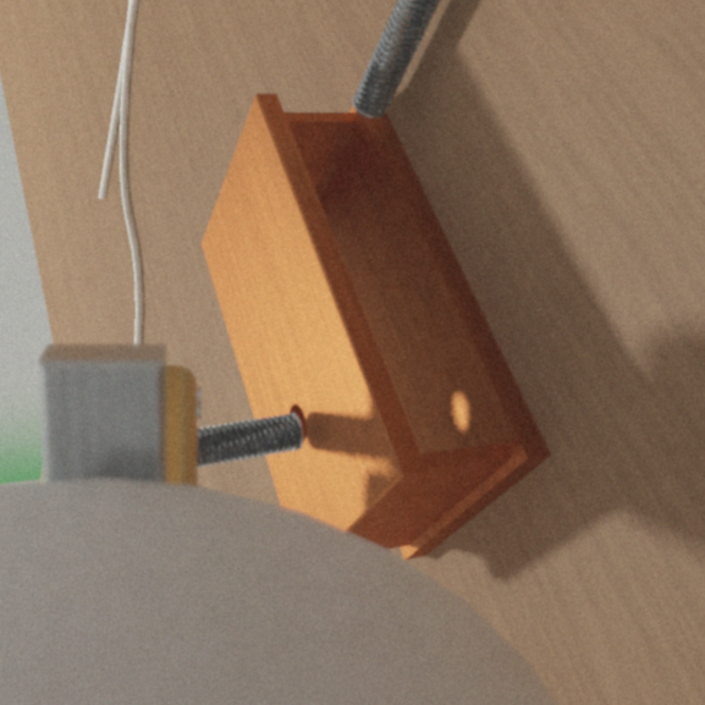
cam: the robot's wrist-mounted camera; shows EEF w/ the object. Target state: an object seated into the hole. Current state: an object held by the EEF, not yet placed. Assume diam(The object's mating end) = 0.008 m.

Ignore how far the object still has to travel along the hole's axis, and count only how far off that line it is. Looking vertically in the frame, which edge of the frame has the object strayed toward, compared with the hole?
The bottom edge

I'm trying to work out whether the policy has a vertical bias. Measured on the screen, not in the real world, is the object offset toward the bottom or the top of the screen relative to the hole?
Bottom

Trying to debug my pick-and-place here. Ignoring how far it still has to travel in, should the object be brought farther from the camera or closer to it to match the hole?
Farther

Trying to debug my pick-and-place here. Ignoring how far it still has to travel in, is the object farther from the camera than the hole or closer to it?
Closer

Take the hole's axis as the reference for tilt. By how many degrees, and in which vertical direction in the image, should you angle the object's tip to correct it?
2.6° down

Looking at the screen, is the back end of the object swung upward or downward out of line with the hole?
downward

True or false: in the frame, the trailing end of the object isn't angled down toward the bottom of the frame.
False
